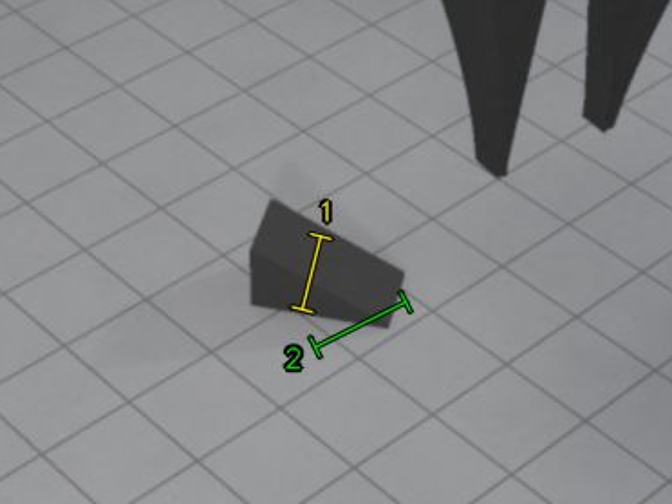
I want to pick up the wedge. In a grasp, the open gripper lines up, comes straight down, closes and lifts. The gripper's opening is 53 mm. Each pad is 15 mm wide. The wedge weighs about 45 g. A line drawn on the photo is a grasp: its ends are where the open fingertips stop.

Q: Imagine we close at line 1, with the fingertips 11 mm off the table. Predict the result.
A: It's held firmly, and lifts cleanly.
